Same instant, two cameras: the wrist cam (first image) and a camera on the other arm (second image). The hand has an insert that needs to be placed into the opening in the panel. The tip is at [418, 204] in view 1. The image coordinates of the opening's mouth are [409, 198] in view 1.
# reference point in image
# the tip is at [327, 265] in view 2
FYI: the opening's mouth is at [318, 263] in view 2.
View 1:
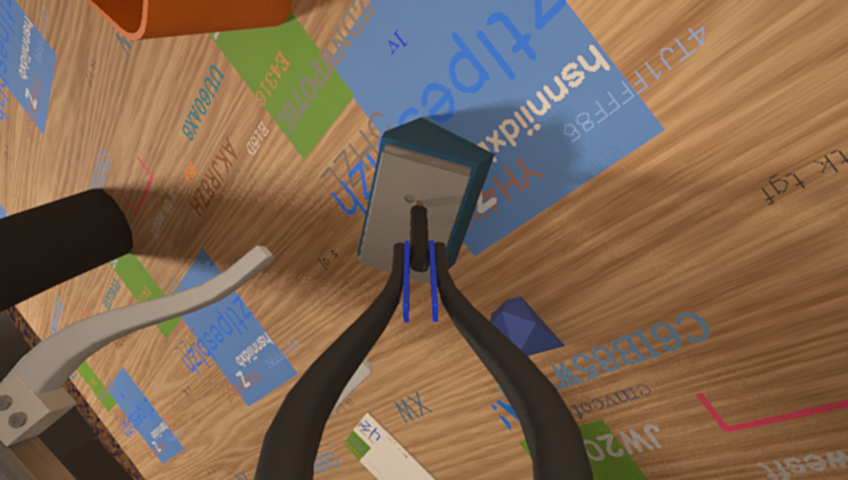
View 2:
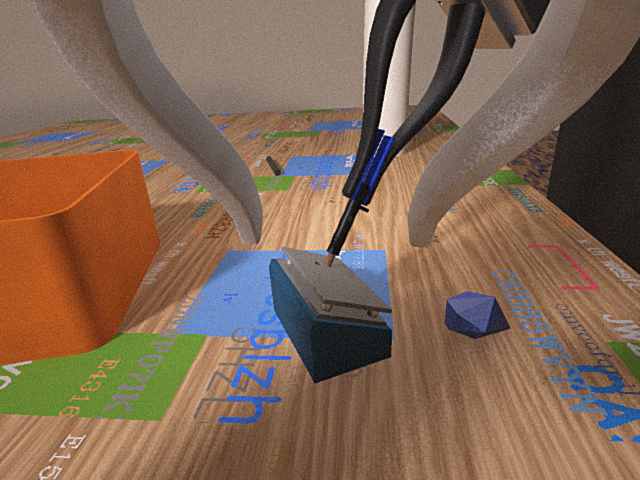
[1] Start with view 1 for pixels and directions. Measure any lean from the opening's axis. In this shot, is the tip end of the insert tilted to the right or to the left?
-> It's tilted to the left.
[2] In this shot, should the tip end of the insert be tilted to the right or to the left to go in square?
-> It should be tilted to the right.
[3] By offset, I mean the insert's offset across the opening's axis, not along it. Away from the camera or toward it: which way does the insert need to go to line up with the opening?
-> toward
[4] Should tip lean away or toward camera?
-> toward
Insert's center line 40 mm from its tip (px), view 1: [419, 254]
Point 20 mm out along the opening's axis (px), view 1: [401, 224]
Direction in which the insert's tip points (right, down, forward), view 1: [-0.02, -0.50, 0.87]
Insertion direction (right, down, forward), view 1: [0.13, -0.56, 0.82]
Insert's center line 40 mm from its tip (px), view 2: [358, 195]
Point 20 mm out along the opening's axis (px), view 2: [331, 228]
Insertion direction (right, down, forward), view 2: [-0.34, 0.91, 0.24]
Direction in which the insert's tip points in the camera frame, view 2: [-0.40, 0.91, 0.08]
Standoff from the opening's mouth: 0.5 mm
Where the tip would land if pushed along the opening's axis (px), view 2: [326, 266]
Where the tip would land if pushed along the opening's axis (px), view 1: [418, 203]
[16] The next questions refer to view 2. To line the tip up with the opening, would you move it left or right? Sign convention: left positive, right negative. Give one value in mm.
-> 4.4
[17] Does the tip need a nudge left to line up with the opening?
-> Yes
